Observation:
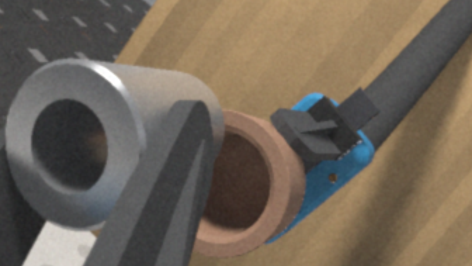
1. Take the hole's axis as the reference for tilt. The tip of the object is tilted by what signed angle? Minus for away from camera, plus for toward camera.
-5°
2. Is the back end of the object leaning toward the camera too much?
Yes
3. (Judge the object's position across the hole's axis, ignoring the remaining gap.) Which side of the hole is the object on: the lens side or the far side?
the far side
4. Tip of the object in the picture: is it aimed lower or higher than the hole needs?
higher
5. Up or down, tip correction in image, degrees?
Down 7°
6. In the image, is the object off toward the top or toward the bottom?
Top
